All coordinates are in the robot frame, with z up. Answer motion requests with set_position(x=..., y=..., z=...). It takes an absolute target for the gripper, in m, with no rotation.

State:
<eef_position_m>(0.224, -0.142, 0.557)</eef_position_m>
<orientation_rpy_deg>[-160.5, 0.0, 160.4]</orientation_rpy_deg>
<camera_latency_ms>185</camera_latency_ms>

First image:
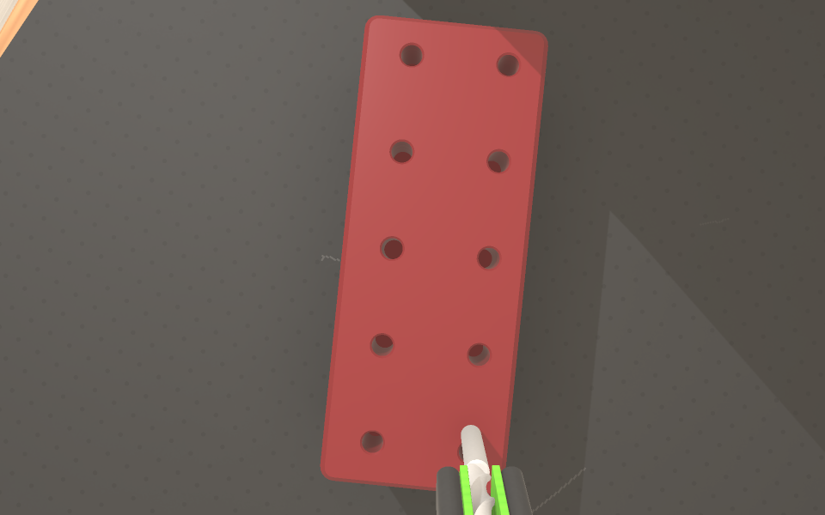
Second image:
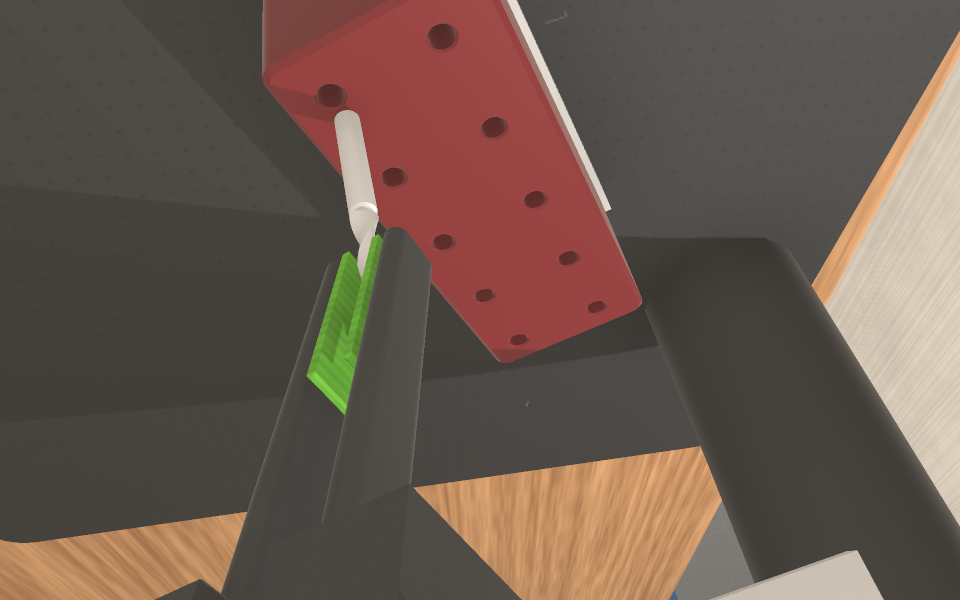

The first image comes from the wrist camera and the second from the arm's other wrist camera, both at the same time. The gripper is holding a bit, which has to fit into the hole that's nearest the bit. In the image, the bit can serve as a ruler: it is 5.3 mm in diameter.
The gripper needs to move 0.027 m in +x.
set_position(x=0.251, y=-0.142, z=0.557)
